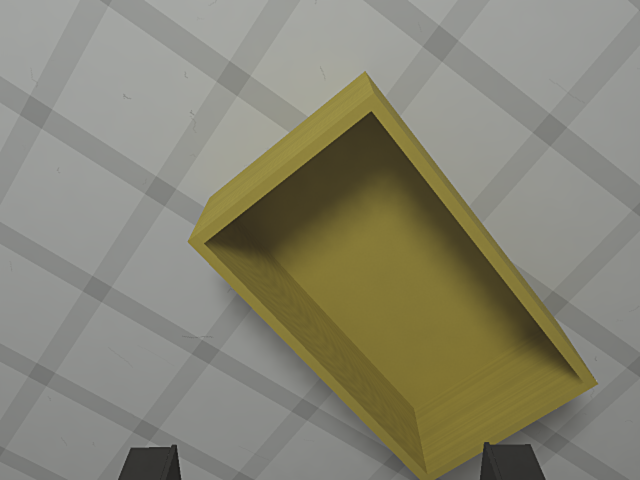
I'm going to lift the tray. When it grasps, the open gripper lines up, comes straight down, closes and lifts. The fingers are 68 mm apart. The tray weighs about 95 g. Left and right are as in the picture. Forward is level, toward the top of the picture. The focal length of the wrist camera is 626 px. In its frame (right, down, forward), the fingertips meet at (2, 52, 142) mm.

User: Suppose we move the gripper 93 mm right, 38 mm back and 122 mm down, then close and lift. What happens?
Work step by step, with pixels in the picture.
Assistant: Open fingertips: (463, 331) and (622, 329)
Their height above the table: 10 mm
Way in: clear.
The fingers overlap it by 35 mm from their tips.
Width at the pads: 13 mm
Once gripped, the pads press on it about 20° from head-on.
Weight: about 95 g
Center of mass: (394, 280), 75 mm horizontally from the middle of where it's gripped
The pads can hold that.
Answer: It's held firmly, and lifts cleanly.
